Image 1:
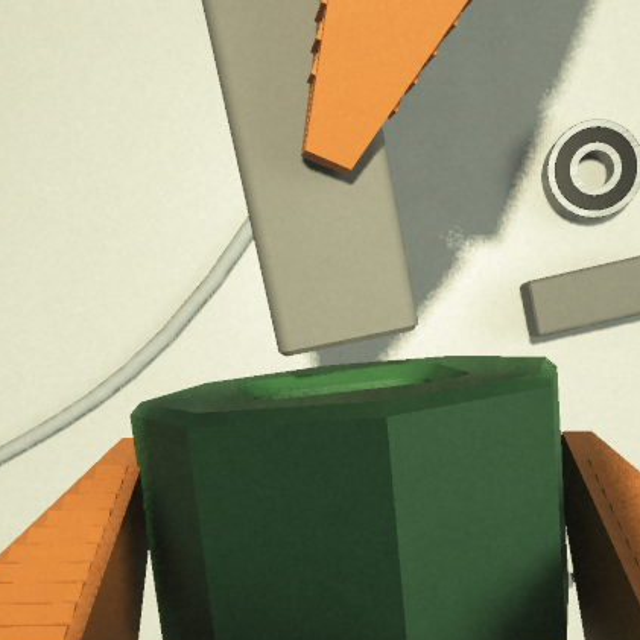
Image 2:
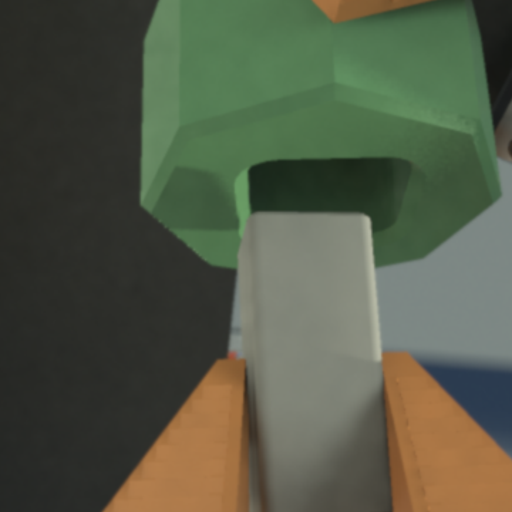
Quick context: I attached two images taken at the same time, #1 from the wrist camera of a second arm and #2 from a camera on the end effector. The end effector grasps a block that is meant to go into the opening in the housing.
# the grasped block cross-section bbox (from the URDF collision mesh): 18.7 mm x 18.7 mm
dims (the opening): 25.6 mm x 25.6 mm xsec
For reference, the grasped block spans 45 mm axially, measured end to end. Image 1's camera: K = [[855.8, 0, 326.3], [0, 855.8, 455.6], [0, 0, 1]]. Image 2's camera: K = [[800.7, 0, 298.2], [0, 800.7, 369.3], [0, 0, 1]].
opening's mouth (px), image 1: x=346, y=379
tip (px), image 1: x=348, y=338
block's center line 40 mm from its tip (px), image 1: x=288, y=35
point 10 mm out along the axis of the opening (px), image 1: x=339, y=305
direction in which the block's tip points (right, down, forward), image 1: [0.20, 0.96, 0.21]
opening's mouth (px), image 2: x=327, y=208
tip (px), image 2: x=300, y=234
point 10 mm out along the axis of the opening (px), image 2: x=330, y=264
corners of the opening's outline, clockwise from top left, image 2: x=245, y=167, x=418, y=163, x=394, y=242, x=251, y=246
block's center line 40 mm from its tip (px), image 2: x=316, y=487
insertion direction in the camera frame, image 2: [-0.04, -0.95, 0.31]
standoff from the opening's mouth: 5.3 mm
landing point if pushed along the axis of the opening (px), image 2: x=299, y=205
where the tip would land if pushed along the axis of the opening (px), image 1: x=352, y=375
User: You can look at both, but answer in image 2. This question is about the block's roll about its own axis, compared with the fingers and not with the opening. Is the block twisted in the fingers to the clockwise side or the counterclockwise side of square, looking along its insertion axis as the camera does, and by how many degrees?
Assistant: the clockwise side, 10 degrees
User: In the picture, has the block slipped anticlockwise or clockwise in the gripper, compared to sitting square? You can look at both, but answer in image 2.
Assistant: clockwise
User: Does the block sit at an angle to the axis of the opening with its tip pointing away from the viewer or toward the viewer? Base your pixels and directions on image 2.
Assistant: toward
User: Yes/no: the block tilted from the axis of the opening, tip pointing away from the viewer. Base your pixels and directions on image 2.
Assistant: no
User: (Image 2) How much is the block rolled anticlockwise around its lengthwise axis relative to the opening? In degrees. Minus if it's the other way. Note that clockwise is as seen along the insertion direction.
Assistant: -8
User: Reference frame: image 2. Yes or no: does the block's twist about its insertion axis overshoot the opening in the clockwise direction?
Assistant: Yes
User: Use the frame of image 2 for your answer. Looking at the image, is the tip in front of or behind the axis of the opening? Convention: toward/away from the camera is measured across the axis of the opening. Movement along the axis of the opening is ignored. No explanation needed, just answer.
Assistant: in front
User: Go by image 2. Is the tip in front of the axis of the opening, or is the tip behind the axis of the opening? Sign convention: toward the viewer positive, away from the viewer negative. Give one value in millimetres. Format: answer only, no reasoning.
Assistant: 1.8
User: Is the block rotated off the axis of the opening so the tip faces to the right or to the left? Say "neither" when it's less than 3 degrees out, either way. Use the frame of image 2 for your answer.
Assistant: neither
